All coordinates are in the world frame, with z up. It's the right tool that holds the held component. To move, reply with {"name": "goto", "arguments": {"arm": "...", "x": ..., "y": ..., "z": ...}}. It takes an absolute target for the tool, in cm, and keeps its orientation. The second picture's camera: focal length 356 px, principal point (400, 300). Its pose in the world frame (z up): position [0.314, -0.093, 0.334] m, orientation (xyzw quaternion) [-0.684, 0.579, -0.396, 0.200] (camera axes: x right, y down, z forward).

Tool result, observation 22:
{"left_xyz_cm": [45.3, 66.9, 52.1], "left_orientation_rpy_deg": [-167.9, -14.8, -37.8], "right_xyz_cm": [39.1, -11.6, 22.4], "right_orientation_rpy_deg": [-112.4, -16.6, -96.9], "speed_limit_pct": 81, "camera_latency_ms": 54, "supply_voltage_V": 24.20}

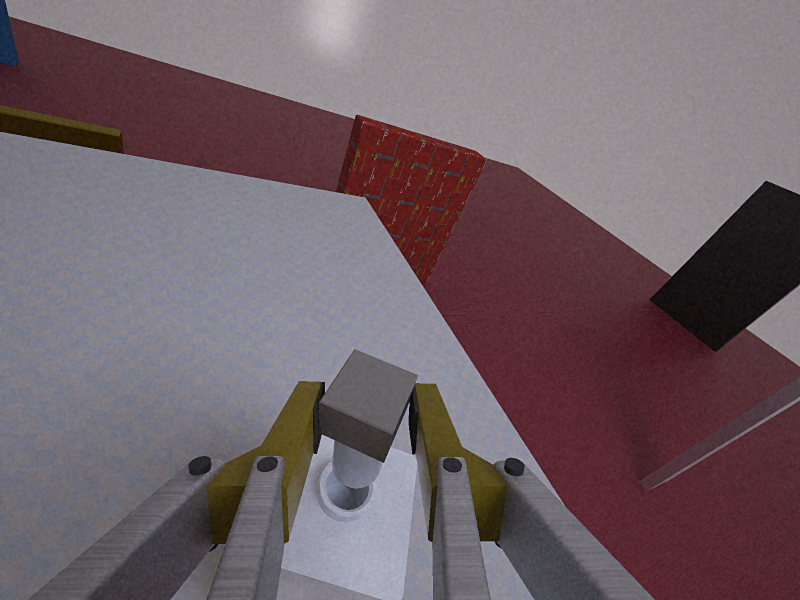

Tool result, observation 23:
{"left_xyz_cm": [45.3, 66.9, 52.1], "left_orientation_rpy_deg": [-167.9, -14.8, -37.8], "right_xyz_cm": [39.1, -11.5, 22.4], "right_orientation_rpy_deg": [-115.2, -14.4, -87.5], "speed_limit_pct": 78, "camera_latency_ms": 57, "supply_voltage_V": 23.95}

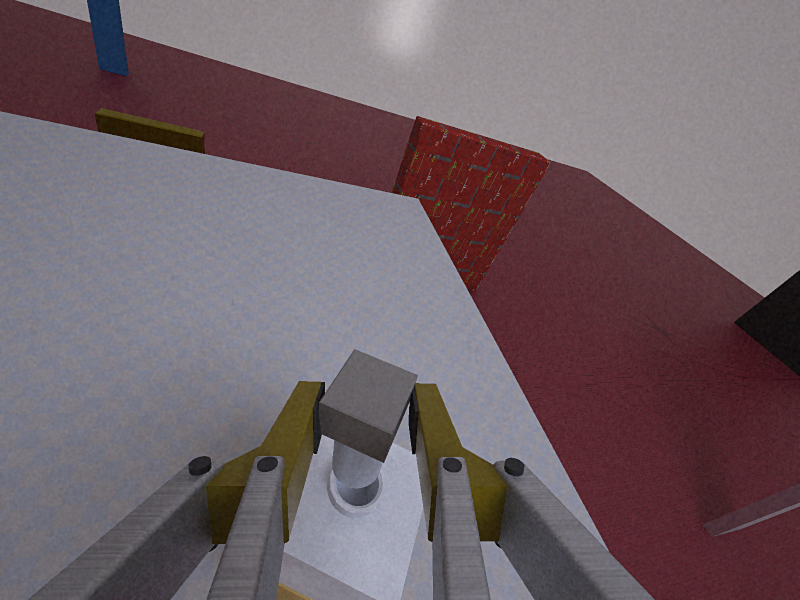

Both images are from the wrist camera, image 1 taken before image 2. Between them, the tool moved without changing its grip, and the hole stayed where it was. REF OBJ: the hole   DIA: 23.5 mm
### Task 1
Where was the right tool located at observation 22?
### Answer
[39.1, -11.6, 22.4]
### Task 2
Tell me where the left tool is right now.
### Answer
[45.3, 66.9, 52.1]
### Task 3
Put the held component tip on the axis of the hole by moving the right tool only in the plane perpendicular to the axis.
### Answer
{"name": "goto", "arguments": {"arm": "right", "x": 40.3, "y": -12.5, "z": 22.4}}
